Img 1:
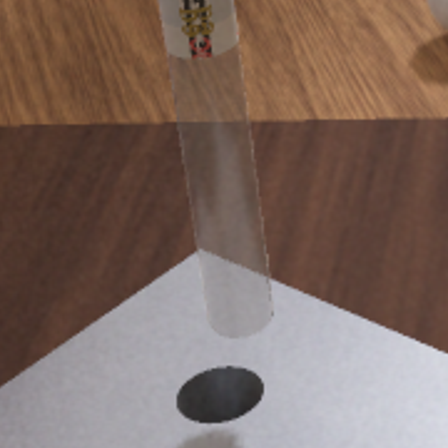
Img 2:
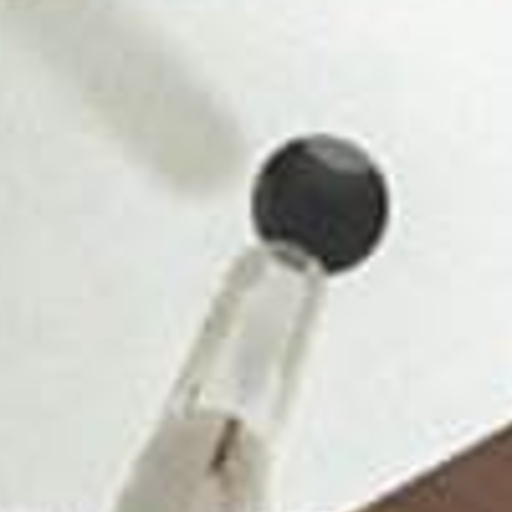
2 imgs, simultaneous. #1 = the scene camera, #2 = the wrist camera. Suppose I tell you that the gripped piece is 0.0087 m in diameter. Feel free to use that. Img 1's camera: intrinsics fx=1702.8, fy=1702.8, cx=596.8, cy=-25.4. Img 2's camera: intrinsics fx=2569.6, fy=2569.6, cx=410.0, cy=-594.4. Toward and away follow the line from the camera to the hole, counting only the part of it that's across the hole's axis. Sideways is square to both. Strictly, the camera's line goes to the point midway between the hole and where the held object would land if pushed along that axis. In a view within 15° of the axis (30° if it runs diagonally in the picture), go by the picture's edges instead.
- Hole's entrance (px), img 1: (220, 394)
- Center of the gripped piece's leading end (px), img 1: (241, 319)
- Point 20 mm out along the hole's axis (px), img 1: (201, 274)
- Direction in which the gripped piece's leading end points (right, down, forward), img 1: [0.02, 0.90, 0.44]
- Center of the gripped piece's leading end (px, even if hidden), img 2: (276, 293)
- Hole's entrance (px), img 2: (320, 205)
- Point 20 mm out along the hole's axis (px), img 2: (296, 269)
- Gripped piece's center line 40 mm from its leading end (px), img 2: (208, 469)
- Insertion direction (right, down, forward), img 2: [0.06, 0.06, 1.00]
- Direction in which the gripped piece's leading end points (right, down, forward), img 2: [0.06, 0.06, 1.00]
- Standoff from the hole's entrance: 12.8 mm
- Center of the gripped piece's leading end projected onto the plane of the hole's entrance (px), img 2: (293, 251)
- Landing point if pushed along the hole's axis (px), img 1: (252, 395)
